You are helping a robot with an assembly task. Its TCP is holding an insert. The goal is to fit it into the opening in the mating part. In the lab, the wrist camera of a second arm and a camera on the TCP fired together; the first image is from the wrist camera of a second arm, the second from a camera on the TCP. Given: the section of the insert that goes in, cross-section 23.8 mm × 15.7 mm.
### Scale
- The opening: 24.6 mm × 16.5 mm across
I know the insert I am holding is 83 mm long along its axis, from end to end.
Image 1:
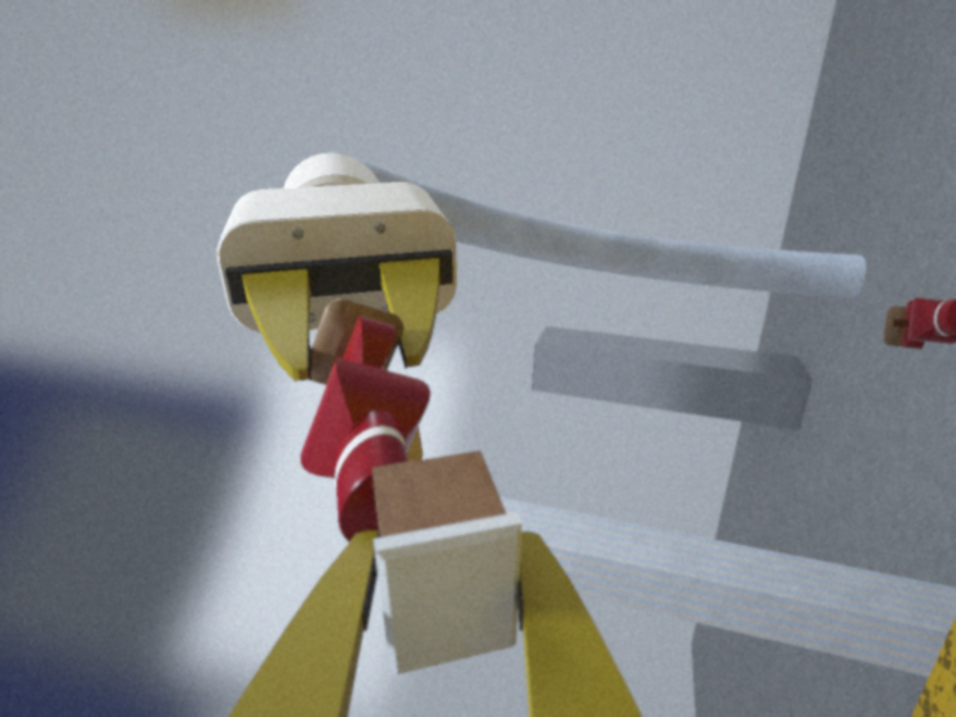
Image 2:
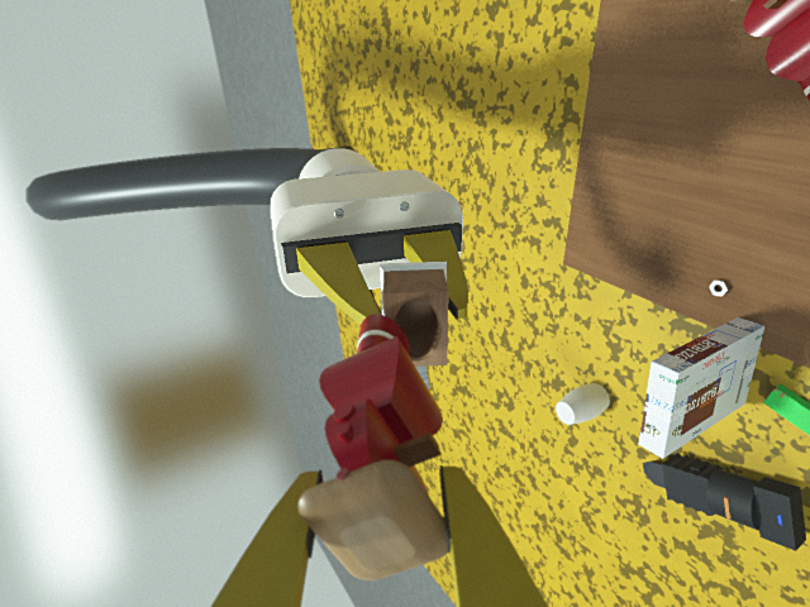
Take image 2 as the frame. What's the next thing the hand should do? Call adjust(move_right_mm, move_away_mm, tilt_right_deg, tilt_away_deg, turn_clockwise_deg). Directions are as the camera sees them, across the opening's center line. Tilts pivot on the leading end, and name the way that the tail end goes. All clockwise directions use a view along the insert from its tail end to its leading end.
adjust(11.5, -2.1, 0, 0, 25)
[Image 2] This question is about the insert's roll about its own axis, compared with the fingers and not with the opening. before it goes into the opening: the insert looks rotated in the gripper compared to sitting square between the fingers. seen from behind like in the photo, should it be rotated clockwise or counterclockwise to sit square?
clockwise
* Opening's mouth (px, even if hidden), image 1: (430, 513)
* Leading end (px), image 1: (376, 509)
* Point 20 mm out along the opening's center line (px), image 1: (416, 458)
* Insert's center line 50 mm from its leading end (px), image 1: (360, 391)
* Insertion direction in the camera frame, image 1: [0.25, 0.47, -0.85]
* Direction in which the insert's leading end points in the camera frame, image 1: [0.25, 0.47, -0.85]
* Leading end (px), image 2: (384, 339)
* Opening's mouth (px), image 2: (416, 330)
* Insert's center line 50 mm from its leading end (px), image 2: (381, 436)
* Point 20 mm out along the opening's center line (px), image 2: (418, 361)
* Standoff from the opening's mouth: 2.2 mm
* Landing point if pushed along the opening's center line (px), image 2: (384, 336)
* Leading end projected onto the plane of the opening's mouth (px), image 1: (377, 516)
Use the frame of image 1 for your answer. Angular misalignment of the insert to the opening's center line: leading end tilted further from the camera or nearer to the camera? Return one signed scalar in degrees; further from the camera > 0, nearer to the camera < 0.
0
